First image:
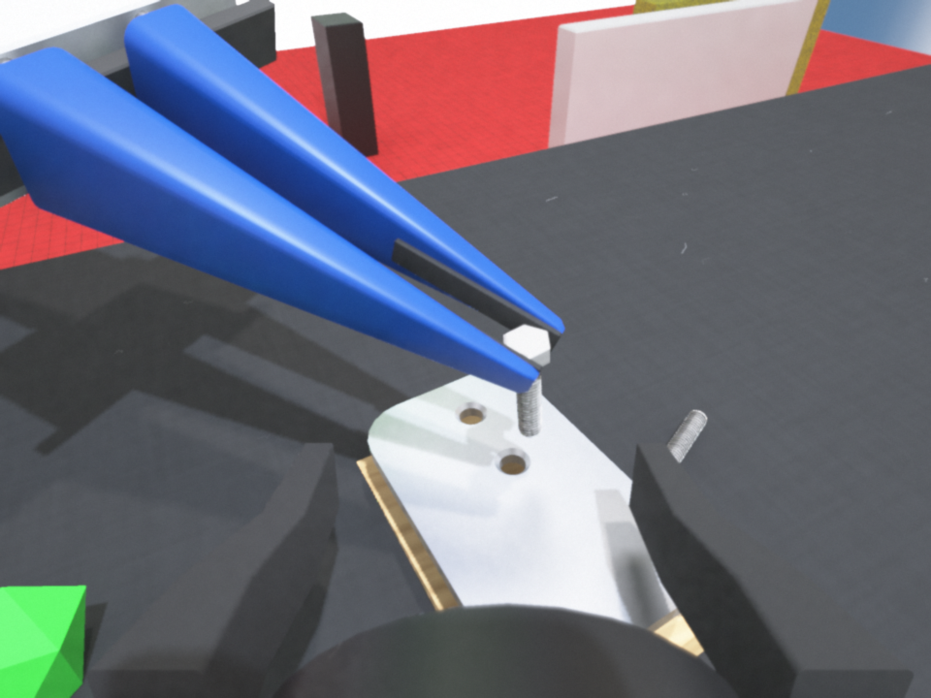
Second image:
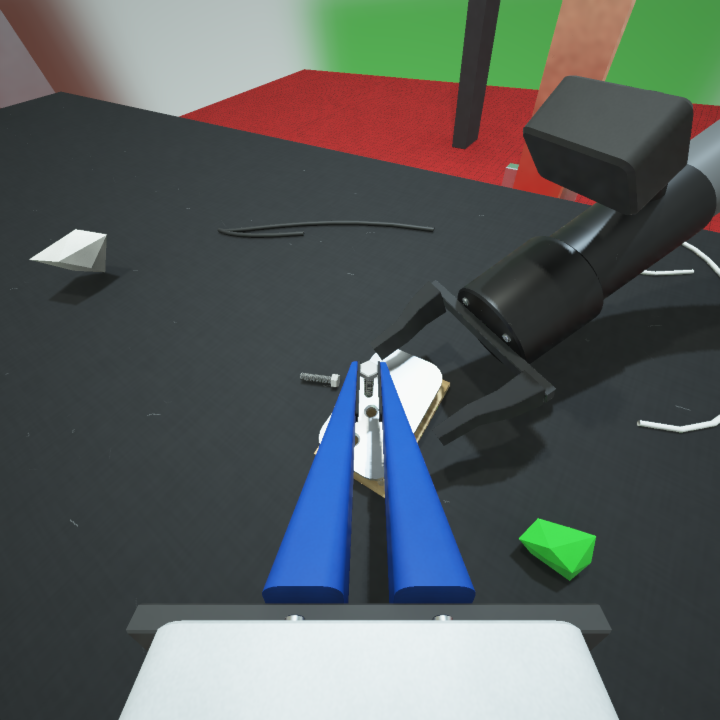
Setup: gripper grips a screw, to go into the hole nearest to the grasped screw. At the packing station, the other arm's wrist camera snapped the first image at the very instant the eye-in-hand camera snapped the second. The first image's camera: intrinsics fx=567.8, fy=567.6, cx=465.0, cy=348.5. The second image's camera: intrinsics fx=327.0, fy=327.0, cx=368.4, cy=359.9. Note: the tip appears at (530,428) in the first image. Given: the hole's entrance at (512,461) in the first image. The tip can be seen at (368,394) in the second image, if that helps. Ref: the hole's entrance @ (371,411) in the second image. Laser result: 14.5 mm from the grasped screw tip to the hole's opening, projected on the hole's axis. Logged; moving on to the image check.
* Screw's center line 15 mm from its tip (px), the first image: (528,387)
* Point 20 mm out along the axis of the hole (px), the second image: (367,396)
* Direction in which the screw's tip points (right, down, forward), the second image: [0.00, 0.56, 0.83]
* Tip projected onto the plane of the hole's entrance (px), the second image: (371,404)
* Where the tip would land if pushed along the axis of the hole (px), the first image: (529,467)
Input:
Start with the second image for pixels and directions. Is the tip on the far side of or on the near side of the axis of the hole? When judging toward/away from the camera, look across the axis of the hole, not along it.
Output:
Far side
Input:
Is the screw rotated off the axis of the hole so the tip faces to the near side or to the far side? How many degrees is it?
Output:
1° to the far side
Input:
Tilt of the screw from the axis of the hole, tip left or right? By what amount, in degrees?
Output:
6° left
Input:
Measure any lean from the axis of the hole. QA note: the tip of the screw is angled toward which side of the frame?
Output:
Left
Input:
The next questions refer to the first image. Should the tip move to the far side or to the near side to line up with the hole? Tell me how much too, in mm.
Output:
2.1 mm to the far side
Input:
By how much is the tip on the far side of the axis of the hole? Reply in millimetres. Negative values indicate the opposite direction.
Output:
-2.1
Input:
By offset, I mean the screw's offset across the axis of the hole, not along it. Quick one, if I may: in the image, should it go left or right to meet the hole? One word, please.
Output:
left
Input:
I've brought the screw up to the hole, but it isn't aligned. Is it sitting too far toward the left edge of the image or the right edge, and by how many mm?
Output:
The right edge, 4.4 mm
